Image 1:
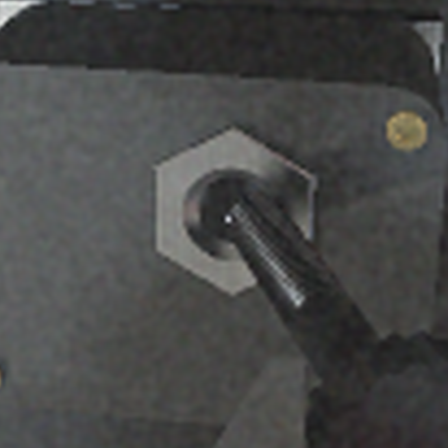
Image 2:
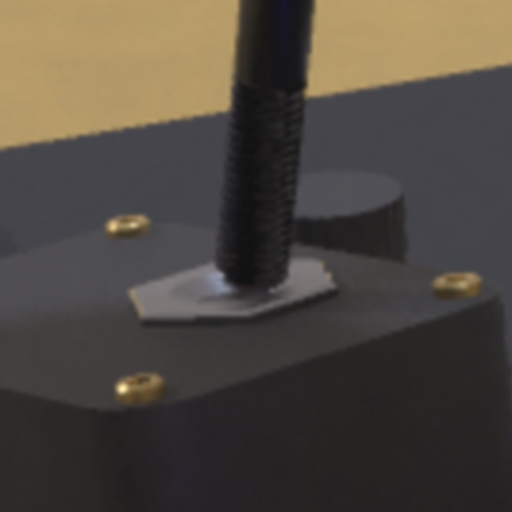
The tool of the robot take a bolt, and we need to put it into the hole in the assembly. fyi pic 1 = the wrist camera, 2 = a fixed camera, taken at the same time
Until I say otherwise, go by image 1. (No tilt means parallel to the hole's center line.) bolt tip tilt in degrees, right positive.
-24
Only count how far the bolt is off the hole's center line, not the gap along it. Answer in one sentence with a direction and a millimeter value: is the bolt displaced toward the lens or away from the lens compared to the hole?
It is displaced 1.3 mm toward the lens.
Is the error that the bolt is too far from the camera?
No
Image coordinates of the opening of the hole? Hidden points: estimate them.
(232, 215)
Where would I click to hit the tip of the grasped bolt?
(253, 217)
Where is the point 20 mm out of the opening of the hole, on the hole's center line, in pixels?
(211, 287)
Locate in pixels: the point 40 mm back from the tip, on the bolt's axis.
(377, 397)
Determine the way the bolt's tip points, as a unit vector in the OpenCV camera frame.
[-0.40, -0.38, 0.84]
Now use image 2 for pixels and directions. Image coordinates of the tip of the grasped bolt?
(251, 272)
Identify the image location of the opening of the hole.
(231, 285)
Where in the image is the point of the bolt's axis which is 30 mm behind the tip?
(274, 32)
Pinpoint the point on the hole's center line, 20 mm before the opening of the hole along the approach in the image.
(205, 103)
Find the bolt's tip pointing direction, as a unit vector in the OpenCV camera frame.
[0.01, 0.83, 0.56]
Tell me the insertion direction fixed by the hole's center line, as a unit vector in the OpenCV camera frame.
[0.17, 0.96, 0.20]
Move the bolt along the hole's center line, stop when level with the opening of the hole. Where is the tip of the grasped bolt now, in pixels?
(253, 287)
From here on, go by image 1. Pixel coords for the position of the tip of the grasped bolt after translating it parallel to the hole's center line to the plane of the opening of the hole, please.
(255, 212)
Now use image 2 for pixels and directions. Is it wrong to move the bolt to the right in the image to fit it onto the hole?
Yes
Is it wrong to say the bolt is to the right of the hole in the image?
No
